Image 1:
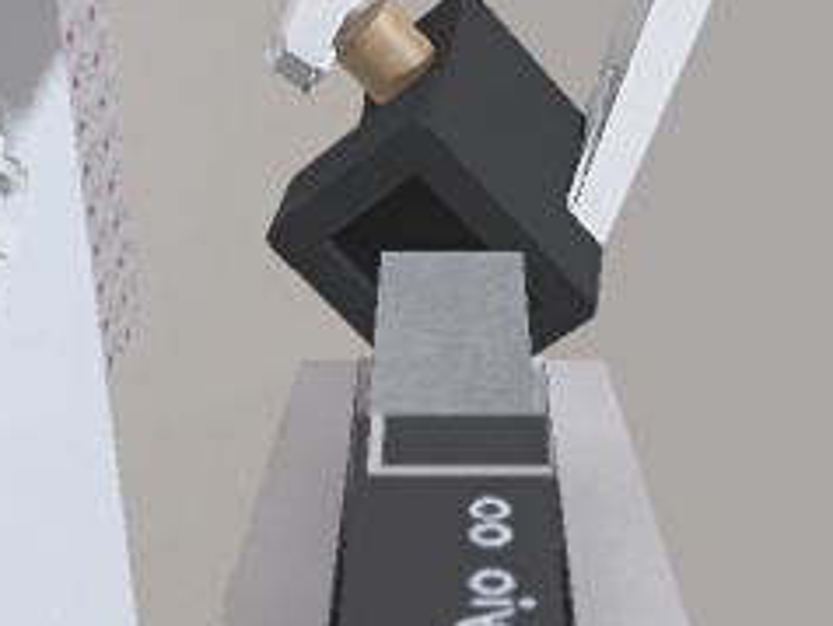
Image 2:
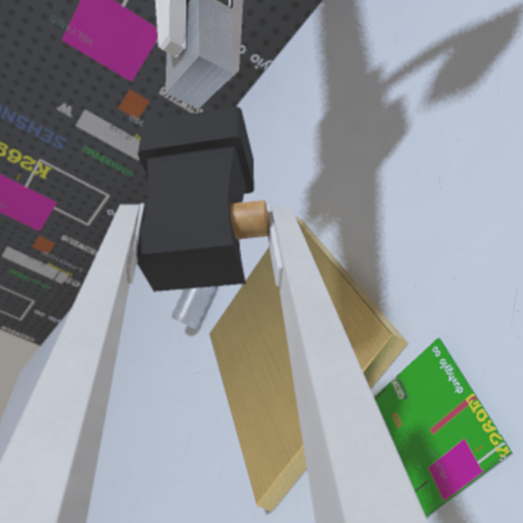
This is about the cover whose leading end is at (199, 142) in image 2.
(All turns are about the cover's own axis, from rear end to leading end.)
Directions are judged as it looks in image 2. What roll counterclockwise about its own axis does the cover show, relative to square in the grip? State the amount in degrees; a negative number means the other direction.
14
